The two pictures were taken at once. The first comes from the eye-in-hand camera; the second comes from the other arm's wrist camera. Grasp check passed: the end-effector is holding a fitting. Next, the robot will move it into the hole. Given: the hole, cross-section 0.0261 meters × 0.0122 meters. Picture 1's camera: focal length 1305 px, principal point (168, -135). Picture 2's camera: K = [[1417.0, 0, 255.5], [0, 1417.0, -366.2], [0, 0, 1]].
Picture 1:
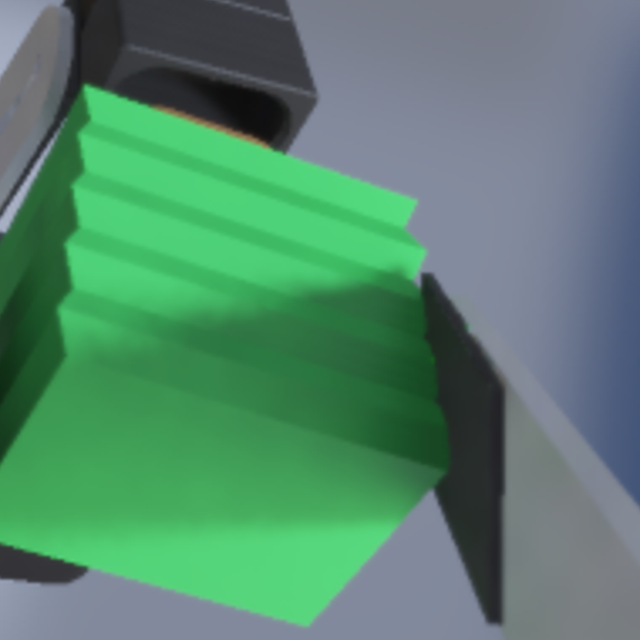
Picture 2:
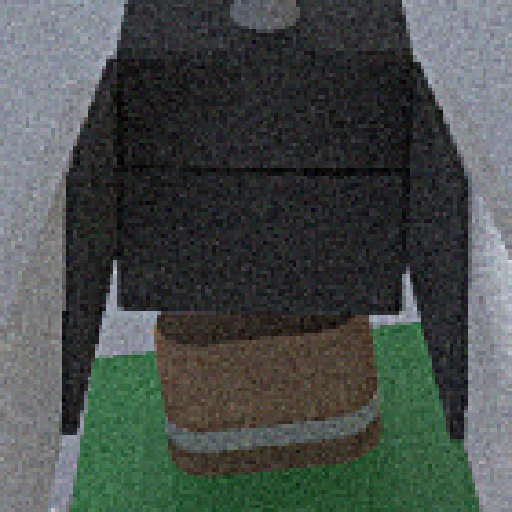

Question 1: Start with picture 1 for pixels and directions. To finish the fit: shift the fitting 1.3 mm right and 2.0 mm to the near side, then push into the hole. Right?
No. Tilt the fitting's back end 8° right, pivoting on its tip. Then make that move, and push it straight in.

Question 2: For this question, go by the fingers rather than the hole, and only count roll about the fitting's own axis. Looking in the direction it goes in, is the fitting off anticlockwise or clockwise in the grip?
clockwise

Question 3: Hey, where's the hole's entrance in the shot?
(200, 116)

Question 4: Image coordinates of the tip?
(197, 148)

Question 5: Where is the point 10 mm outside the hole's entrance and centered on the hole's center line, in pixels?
(210, 166)

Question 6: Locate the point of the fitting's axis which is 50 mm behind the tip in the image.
(197, 473)

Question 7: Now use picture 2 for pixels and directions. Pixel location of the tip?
(258, 309)

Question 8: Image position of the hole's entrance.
(259, 264)

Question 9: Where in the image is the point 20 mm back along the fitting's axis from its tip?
(279, 467)

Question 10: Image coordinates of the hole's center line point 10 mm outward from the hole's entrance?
(258, 341)

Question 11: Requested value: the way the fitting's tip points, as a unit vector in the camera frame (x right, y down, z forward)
[-0.12, -0.98, -0.16]

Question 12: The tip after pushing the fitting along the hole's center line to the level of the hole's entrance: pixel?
(259, 277)

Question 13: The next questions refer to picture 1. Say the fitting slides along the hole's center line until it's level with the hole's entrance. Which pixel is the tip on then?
(193, 128)

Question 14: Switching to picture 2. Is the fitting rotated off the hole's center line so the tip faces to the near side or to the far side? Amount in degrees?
far side, 3°

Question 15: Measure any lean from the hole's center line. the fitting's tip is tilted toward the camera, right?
no
